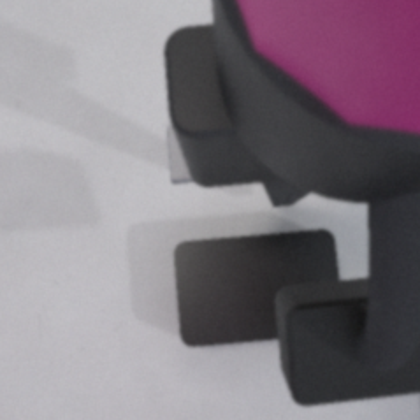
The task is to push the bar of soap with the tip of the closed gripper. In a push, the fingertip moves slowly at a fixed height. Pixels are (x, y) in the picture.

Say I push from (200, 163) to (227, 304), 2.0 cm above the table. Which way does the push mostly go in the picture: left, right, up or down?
down

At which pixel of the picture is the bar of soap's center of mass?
(257, 287)

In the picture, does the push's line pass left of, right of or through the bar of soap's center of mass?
Left of it

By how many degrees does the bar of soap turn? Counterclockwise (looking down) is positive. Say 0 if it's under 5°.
28
